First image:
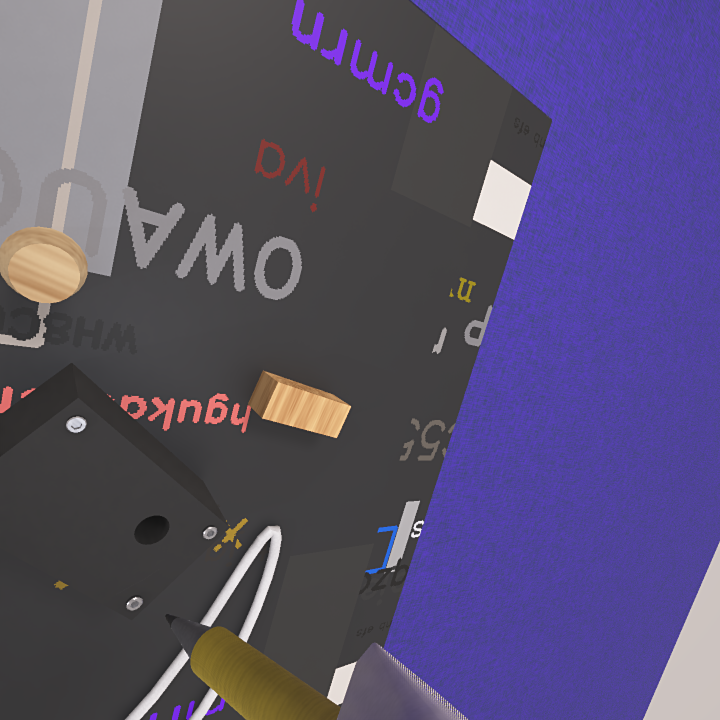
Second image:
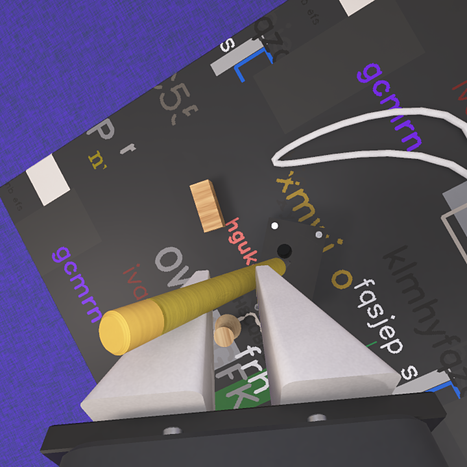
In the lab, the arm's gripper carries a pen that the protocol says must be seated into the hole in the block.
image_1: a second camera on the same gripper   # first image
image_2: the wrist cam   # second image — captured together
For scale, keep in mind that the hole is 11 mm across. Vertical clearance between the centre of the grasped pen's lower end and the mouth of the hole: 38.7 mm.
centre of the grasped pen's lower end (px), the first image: (166, 615)
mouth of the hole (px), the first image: (152, 530)
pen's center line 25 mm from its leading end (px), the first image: (215, 654)
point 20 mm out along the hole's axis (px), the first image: (164, 568)
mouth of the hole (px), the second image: (284, 251)
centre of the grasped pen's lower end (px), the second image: (290, 261)
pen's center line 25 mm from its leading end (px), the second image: (275, 267)
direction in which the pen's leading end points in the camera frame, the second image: [0.49, -0.04, 0.87]
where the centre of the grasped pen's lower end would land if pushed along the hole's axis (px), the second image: (287, 254)
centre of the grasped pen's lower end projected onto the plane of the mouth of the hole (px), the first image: (141, 532)

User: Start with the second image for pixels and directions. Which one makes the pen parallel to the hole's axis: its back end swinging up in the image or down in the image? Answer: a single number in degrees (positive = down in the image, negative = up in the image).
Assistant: -1

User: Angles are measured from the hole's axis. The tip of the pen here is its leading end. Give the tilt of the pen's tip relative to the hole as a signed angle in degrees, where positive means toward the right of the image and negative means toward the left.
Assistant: +22°

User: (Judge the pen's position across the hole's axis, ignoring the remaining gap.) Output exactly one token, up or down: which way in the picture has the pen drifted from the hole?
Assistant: down
